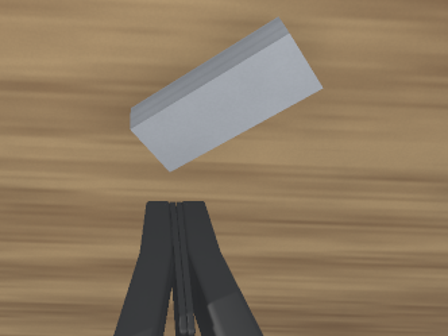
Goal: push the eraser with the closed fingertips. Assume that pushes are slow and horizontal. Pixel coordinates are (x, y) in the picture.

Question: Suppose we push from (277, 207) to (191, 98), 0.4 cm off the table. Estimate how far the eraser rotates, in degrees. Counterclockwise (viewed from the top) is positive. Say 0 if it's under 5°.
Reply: -36
